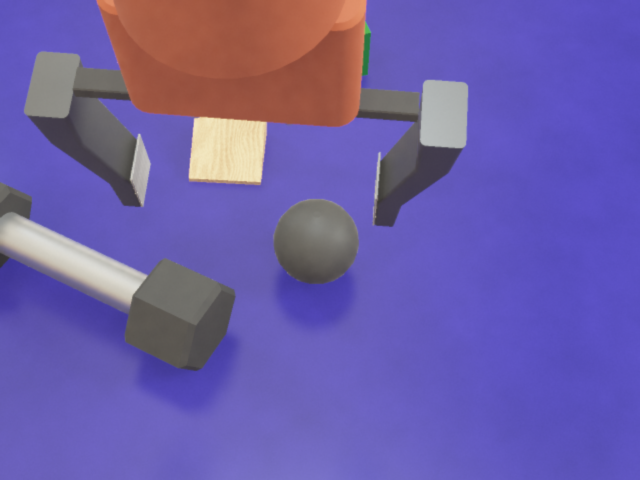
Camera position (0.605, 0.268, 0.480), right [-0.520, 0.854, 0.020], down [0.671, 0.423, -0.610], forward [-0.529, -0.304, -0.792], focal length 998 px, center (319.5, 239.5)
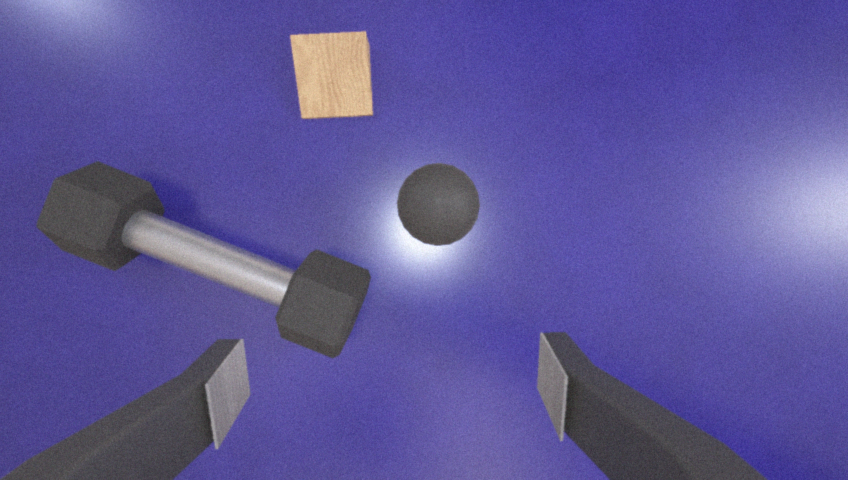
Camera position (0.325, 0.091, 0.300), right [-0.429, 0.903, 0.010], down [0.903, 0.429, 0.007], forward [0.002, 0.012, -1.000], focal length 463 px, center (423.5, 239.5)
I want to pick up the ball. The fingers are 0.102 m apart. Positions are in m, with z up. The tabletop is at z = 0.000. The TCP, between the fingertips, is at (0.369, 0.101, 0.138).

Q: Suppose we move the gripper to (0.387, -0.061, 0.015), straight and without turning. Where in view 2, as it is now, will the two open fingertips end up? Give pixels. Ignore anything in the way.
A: (68, 224) and (235, 221)

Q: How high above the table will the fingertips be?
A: 0.015 m

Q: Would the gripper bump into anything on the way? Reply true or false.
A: true

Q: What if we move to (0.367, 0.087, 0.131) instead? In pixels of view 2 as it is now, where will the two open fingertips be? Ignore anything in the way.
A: (220, 339) and (499, 333)

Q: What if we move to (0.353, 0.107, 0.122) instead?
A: (293, 324) and (558, 318)
